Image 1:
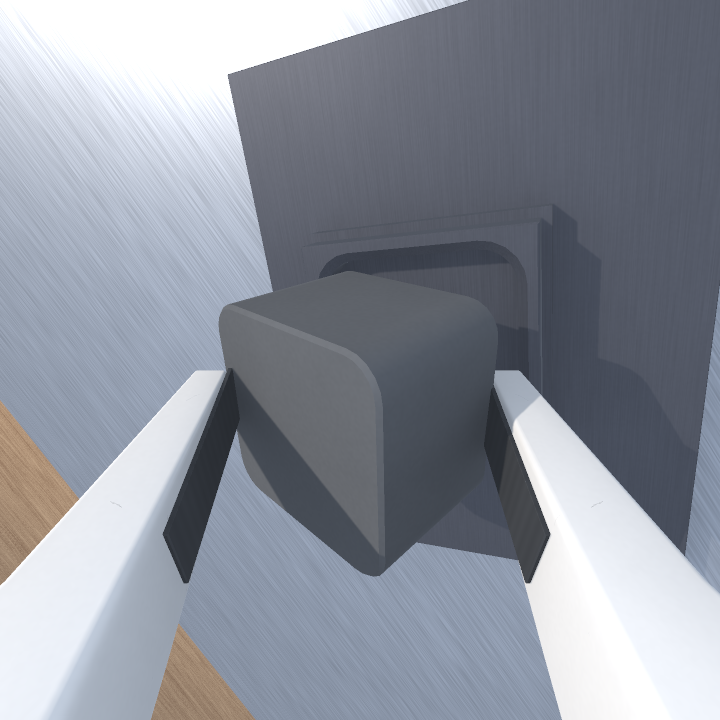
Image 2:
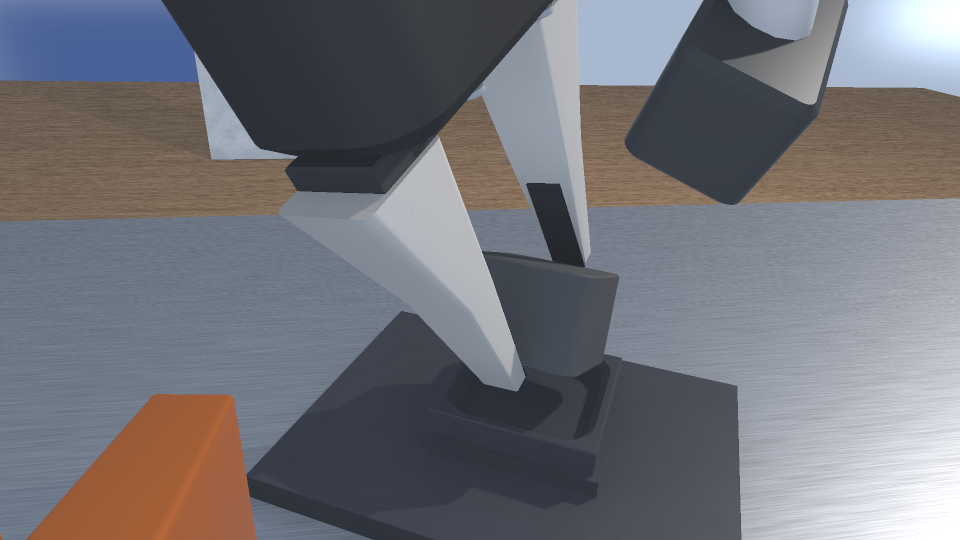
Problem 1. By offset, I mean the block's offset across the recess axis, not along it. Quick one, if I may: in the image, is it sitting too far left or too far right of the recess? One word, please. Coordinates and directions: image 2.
left
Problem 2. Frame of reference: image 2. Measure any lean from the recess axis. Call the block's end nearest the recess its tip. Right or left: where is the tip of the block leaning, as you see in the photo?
left
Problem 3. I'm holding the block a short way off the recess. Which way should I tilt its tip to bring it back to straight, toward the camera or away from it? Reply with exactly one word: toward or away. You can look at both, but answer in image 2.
away
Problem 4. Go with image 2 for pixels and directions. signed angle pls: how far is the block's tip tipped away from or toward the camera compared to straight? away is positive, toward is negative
-22°
